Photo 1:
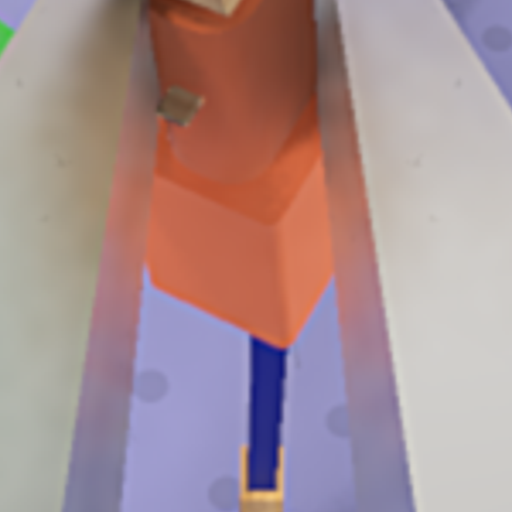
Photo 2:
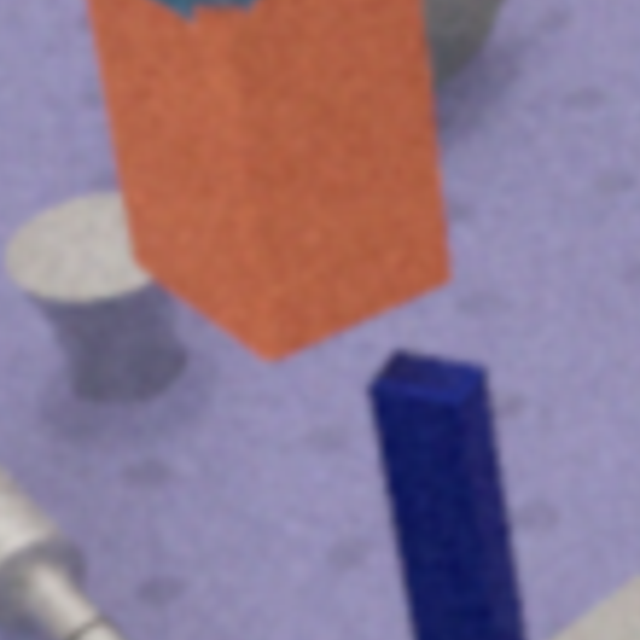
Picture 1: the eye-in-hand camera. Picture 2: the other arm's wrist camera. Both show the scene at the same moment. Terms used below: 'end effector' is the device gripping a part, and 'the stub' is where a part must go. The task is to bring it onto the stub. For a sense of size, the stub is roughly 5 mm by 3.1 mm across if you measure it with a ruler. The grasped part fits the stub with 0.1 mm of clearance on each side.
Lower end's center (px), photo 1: [262, 244]
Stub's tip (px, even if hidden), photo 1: [275, 179]
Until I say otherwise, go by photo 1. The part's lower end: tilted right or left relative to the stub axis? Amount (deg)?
4 degrees right
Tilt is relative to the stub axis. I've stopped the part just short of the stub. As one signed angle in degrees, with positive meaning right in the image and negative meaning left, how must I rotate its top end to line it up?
4°
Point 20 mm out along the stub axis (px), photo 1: [282, 27]
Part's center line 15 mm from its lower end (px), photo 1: [249, 136]
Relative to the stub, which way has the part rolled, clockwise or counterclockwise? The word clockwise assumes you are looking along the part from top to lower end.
Clockwise
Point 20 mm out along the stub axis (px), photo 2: [366, 17]
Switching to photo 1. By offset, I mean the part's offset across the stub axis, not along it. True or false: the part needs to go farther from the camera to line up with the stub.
True
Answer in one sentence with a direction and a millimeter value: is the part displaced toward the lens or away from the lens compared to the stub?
It is displaced 7.2 mm toward the lens.
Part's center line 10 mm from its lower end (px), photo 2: [266, 94]
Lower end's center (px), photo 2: [292, 274]
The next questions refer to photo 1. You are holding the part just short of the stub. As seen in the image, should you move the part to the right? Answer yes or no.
Yes
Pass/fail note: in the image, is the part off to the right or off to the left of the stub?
Off to the left
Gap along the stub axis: 3.6 mm
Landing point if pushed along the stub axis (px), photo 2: [304, 333]
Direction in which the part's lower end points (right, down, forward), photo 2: [0.02, 0.82, 0.57]
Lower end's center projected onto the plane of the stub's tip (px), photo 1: [261, 267]
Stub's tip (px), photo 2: [425, 369]
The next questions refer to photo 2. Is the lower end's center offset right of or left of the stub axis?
Left
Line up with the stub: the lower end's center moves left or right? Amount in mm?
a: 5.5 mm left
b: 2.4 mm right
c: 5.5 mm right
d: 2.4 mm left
c
